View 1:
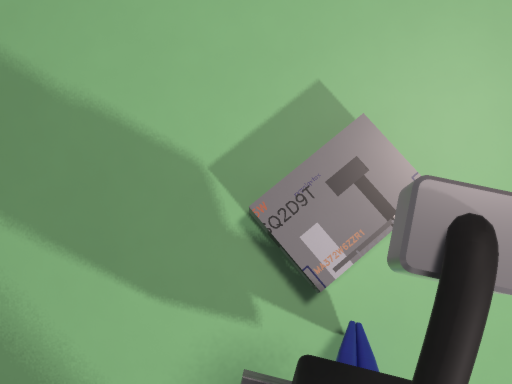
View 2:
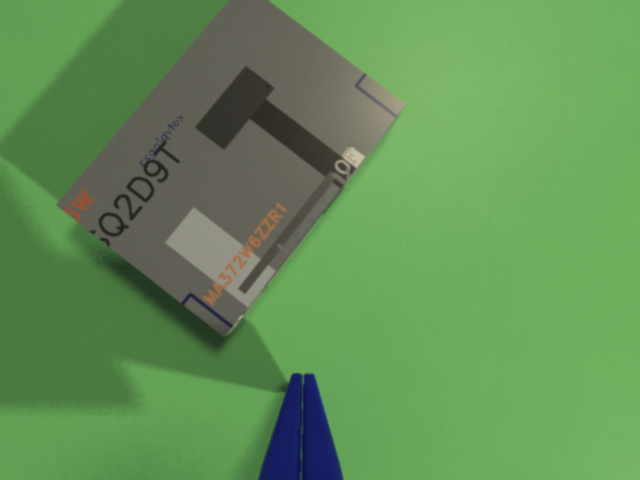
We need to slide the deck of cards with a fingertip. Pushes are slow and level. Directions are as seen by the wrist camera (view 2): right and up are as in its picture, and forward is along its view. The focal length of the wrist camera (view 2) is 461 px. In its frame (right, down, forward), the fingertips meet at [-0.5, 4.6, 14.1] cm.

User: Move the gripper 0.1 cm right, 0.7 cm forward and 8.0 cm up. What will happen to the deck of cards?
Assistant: It slides, and turns counterclockwise by about 25° (seen from above).

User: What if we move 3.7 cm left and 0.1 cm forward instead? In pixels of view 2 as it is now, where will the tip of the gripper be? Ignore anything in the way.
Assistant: [183, 388]
